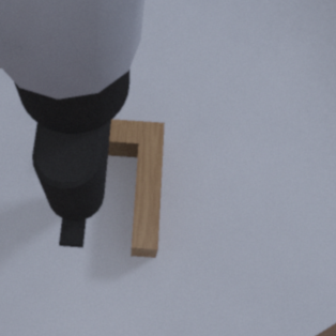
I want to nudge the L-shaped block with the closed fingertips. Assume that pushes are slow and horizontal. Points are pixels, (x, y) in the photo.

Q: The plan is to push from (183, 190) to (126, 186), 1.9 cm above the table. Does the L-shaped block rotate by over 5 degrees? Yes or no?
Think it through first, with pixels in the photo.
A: In the photo, it goes mostly left.
The center of mass is at (133, 170).
The push's line passes below the center of mass.
Pushing left, below the center of mass, turns it clockwise.
Answer: Yes
